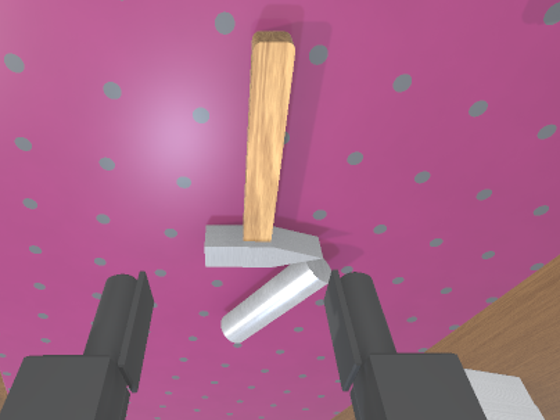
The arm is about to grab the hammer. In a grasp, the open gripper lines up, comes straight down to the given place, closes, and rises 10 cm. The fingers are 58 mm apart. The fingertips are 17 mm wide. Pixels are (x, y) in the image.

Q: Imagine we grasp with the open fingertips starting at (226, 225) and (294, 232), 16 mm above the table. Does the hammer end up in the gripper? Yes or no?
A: Yes
